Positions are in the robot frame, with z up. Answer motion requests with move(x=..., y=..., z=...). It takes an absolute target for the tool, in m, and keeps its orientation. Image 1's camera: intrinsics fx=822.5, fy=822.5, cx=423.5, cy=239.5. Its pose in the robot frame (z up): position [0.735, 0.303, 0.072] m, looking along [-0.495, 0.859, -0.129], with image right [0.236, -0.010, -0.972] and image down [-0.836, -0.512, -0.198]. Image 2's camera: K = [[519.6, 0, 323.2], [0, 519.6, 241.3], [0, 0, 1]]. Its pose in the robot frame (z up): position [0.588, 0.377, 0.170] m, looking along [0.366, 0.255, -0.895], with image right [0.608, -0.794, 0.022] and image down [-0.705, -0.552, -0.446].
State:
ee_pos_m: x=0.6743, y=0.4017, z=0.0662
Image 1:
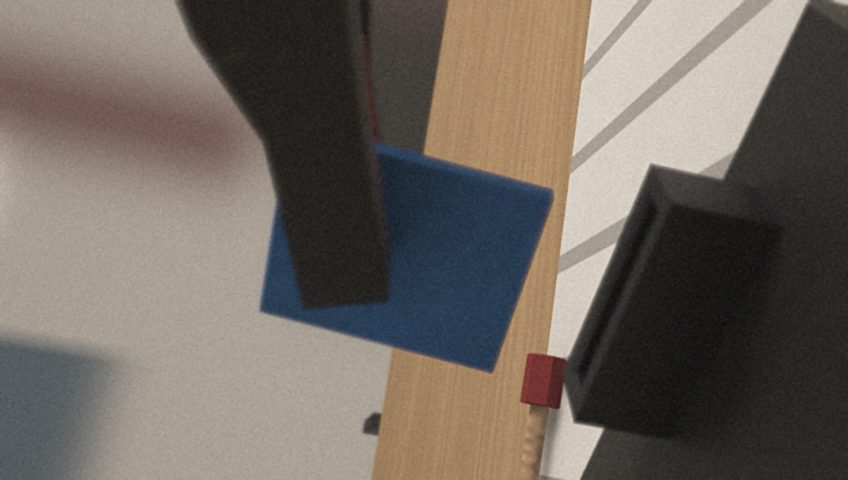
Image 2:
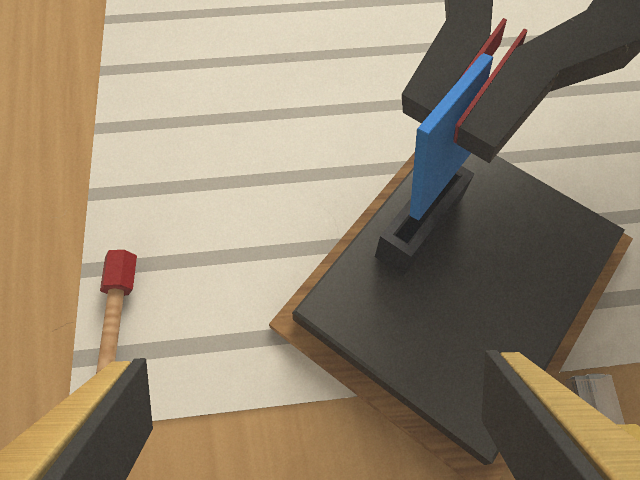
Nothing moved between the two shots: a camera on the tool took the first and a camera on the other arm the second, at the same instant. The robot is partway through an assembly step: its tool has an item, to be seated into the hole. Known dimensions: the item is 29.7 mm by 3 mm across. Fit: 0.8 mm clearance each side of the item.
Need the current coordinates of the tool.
x=0.6743, y=0.4017, z=0.0662
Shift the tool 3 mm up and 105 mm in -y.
move(x=0.6743, y=0.2967, z=0.0692)
